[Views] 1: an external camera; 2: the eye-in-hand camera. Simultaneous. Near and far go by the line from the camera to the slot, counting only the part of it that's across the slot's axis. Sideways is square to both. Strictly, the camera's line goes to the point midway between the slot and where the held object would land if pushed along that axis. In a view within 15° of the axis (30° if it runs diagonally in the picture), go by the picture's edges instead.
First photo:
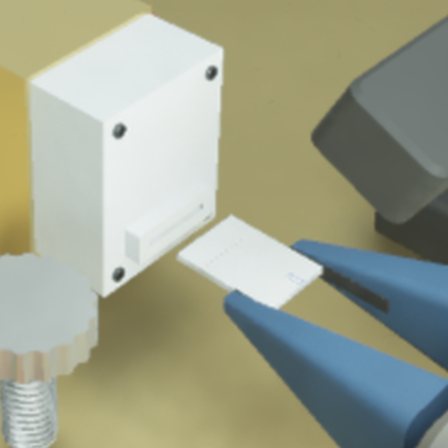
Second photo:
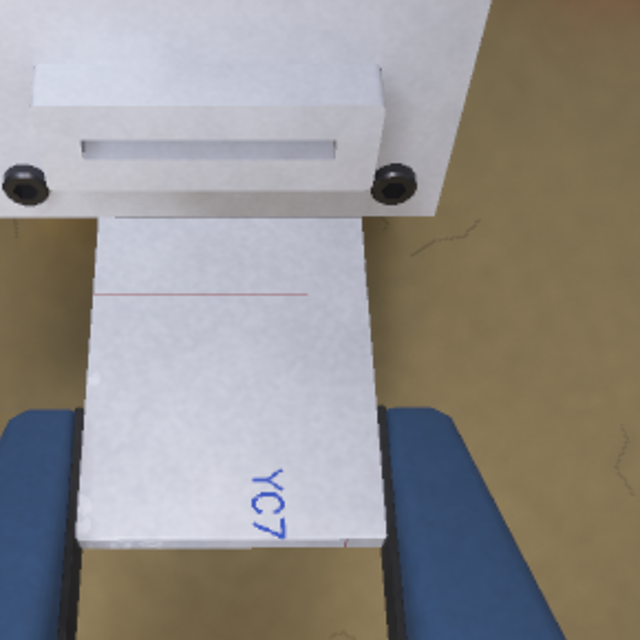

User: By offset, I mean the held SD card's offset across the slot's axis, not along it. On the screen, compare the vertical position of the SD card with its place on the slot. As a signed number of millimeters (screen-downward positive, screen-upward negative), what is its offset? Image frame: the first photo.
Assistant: -1 mm
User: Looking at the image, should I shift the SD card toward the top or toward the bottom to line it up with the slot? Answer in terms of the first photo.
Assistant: Shift it toward the bottom of the image.
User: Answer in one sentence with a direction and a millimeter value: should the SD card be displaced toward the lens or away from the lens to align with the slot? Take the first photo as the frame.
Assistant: It should be displaced 2 mm toward the lens.
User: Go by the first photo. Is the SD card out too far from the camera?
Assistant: Yes
